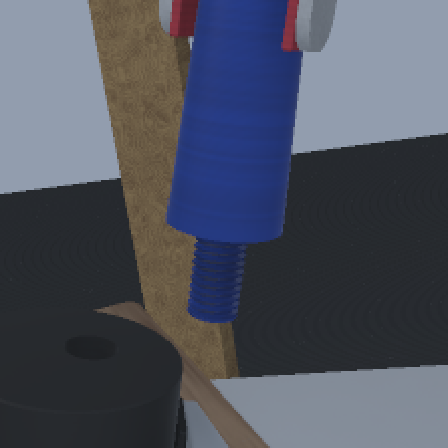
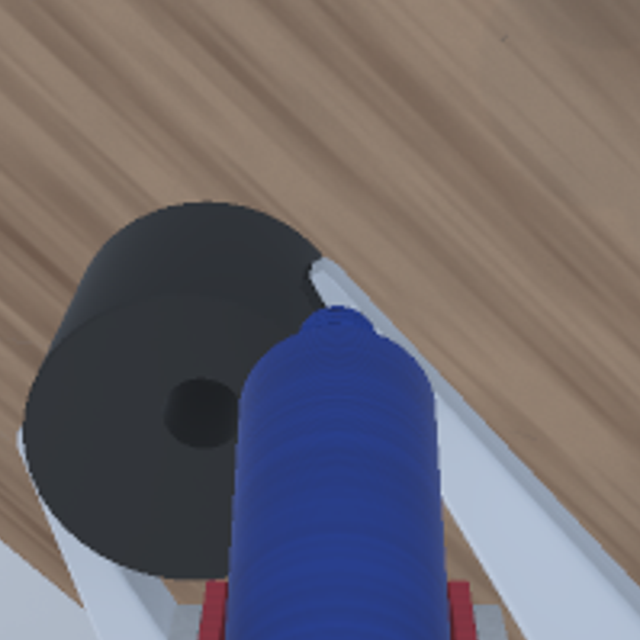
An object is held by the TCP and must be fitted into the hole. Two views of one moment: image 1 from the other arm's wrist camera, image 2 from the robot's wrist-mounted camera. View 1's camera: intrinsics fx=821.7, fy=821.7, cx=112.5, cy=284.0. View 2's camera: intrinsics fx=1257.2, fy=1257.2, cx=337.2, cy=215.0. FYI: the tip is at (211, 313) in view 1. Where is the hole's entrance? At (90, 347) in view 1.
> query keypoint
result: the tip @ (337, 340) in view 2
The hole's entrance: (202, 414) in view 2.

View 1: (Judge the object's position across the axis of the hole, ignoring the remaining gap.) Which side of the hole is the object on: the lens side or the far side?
the far side
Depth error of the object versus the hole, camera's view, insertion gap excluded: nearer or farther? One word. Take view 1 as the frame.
farther
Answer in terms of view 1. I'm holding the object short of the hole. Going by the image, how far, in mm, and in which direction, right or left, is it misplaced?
22.2 mm, right
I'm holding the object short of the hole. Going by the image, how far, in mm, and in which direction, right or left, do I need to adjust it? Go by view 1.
22.2 mm, left
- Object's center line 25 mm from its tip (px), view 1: (228, 186)
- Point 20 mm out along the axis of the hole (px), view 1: (98, 248)
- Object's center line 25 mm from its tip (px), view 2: (337, 450)
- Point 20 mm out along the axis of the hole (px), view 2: (185, 500)
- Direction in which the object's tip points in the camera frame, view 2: [0.00, -0.36, 0.93]
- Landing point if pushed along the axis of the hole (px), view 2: (337, 314)
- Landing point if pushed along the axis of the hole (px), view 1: (207, 349)
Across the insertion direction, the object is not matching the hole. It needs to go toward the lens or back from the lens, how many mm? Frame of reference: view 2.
Back from the lens, 16.3 mm.
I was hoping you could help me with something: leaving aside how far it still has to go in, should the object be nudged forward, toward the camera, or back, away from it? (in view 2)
back
